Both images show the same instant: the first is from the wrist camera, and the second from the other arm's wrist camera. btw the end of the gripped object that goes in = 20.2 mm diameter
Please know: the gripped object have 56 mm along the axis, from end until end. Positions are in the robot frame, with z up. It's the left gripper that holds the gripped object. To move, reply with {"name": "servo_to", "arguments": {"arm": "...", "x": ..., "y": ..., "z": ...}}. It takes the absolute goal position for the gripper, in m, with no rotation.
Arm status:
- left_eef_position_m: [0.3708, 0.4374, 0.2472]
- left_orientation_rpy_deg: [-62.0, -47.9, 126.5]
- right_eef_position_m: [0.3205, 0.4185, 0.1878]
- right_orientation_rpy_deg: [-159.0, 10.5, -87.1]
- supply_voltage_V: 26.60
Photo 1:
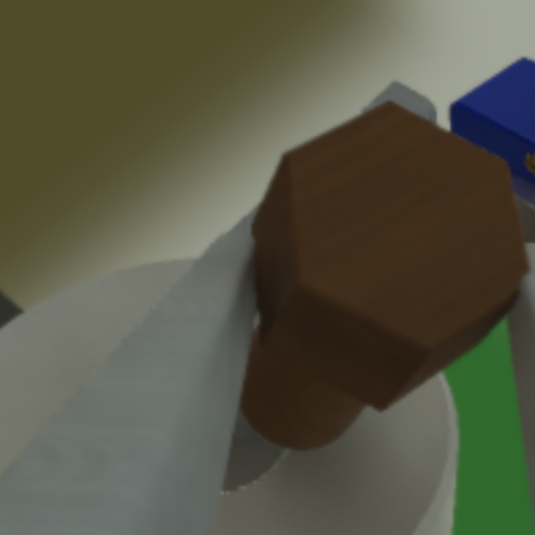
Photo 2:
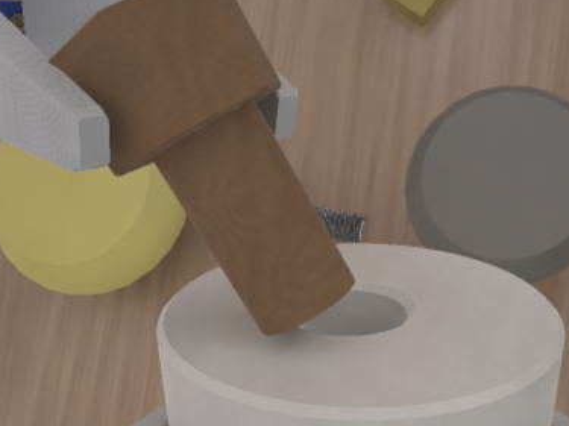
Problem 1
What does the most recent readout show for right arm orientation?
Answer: [-159.0, 10.5, -87.1]
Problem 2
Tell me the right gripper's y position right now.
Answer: 0.4185
